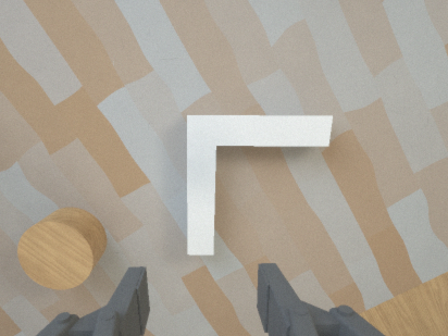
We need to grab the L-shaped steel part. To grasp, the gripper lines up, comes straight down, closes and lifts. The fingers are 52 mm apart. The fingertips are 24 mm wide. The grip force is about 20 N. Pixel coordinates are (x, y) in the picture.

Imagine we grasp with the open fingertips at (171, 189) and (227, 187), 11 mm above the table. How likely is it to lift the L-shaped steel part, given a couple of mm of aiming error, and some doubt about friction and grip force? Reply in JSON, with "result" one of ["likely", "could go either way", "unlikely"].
{"result": "could go either way"}
